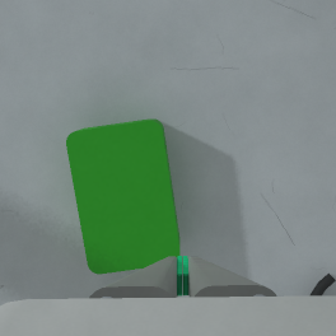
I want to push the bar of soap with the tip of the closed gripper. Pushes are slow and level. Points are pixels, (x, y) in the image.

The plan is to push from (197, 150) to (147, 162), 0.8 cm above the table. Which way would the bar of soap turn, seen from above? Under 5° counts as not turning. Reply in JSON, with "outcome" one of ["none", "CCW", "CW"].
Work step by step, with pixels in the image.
In the image, it goes mostly left.
The center of mass is at (126, 195).
The push's line passes above the center of mass.
Pushing left, above the center of mass, turns it counterclockwise.
Answer: {"outcome": "CCW"}
